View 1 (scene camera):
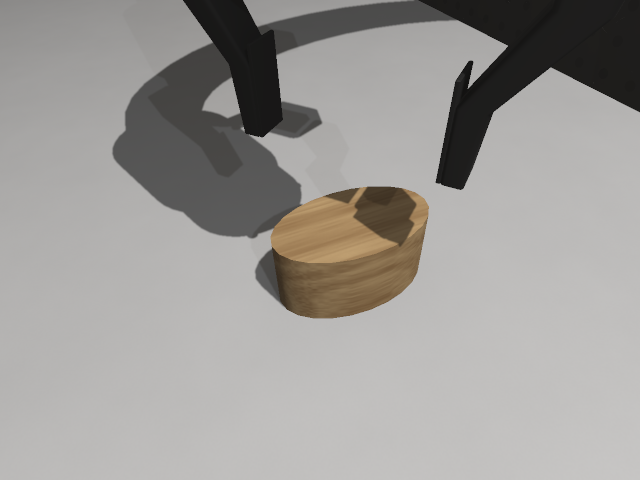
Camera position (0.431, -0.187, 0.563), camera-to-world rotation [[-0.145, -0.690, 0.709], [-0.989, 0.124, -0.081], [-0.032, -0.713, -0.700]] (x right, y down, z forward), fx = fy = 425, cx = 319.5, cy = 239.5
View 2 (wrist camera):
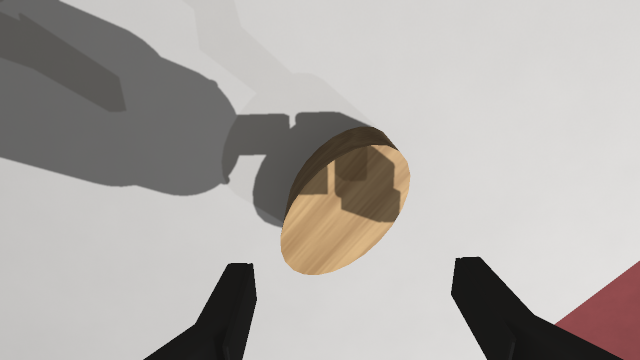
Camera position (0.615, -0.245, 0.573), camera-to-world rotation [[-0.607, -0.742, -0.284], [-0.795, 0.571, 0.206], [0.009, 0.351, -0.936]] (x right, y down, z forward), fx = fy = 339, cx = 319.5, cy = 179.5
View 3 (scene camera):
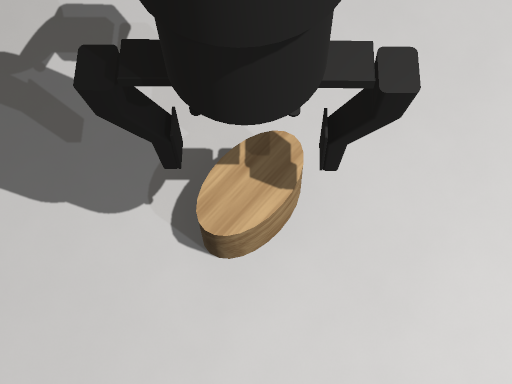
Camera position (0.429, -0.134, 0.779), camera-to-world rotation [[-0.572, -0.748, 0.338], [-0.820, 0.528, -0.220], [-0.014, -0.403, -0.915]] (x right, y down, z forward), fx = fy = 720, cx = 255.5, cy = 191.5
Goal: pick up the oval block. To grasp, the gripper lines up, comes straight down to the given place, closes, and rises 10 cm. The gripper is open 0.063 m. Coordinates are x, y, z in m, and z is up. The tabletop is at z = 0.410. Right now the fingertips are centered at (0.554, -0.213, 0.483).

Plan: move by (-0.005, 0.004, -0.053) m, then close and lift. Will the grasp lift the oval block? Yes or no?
Yes

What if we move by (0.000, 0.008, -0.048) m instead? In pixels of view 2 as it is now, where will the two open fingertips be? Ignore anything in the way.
(259, 224) and (397, 220)

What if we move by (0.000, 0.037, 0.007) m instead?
(165, 352) and (360, 347)
